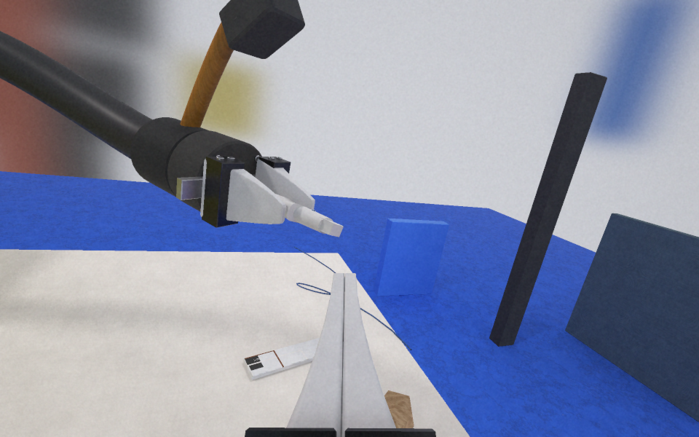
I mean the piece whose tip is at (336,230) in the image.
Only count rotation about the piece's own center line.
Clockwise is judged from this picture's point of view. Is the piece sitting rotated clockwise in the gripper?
Yes
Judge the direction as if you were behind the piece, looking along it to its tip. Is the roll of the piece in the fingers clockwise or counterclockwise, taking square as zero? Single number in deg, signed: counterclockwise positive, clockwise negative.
+19.3
